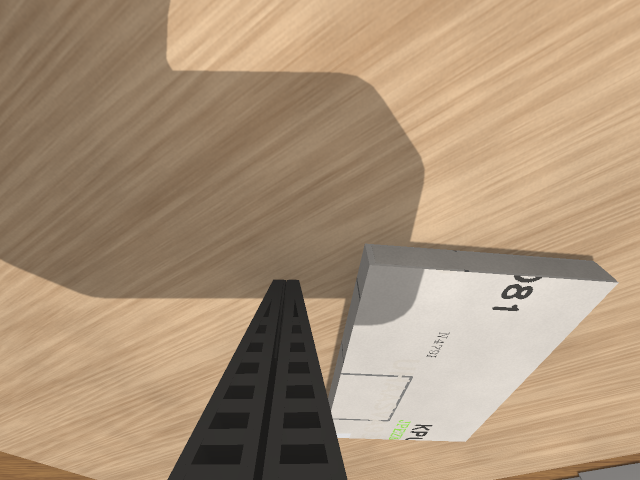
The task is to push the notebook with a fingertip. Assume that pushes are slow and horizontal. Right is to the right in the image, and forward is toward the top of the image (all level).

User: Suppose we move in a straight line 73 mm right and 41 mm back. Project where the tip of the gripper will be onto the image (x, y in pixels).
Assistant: (460, 353)

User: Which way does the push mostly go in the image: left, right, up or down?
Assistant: right

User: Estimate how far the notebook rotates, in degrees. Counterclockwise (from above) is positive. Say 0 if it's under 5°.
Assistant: -22
